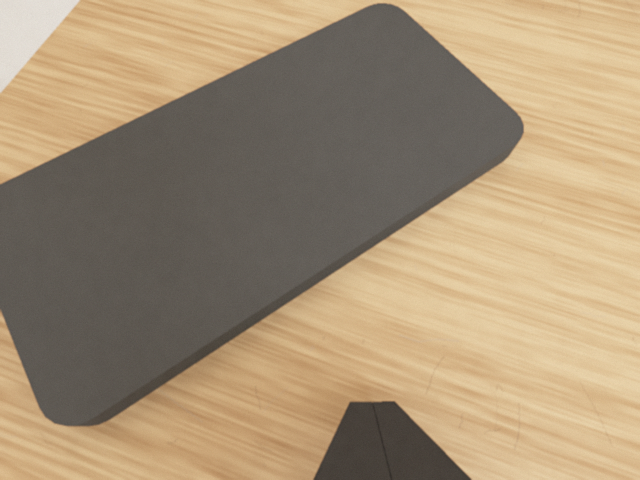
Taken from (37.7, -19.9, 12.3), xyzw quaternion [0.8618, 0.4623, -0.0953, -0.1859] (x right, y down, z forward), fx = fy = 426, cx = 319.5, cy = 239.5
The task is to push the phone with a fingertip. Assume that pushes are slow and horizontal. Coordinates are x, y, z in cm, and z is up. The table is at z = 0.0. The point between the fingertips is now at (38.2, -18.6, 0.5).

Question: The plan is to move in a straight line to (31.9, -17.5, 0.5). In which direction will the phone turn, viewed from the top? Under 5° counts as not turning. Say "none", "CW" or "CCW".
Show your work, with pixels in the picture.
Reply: The push goes from (371, 421) to (279, 215).
In the picture, it goes mostly up.
The center of mass is at (263, 174).
The push's line passes through the center of mass.
Pushing up, through the center of mass, slides it with almost no turn.
Answer: none

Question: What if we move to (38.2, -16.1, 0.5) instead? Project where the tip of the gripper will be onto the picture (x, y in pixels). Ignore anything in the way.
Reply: (447, 364)

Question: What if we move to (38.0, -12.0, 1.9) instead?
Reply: (575, 259)

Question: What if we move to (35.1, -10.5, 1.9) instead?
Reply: (534, 156)
